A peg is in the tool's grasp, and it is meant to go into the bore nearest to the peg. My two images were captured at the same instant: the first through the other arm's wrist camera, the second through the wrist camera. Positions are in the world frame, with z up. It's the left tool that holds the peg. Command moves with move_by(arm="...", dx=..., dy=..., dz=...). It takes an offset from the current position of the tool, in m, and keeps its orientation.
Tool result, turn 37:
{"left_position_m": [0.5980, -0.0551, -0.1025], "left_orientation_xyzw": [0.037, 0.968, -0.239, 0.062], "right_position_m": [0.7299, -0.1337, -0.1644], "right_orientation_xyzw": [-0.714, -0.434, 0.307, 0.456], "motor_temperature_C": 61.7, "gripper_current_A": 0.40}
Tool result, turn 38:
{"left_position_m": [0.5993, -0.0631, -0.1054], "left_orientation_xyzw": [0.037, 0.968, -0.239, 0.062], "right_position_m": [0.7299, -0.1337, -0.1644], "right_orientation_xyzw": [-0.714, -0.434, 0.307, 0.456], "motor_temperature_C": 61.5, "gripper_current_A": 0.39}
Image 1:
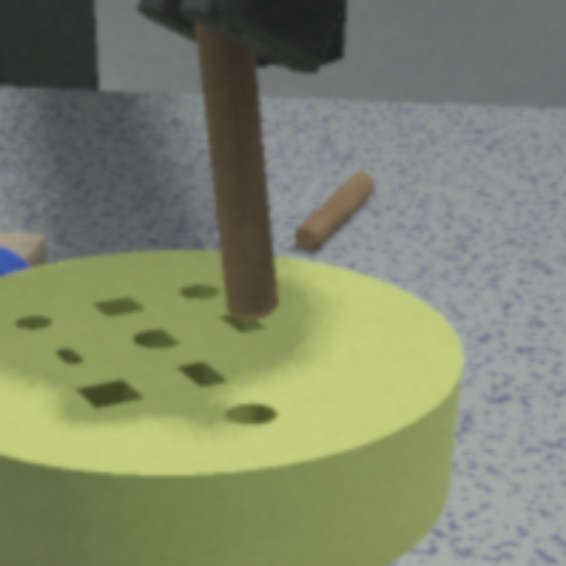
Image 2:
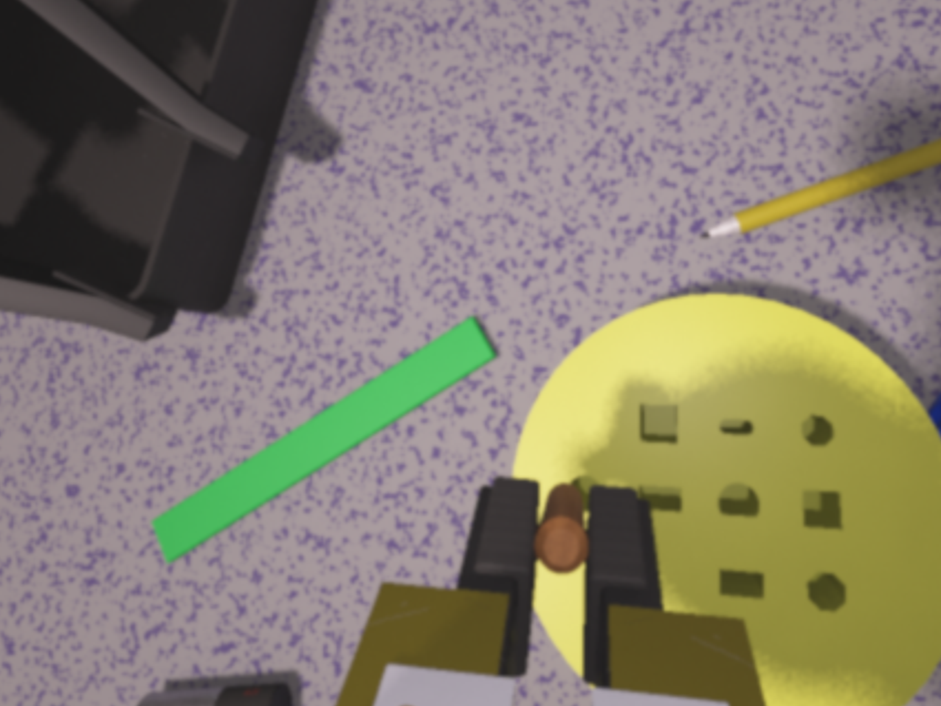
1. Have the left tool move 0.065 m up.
move_by(arm="left", dx=0.0000, dy=0.0000, dz=0.0650)

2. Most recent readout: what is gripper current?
0.39 A
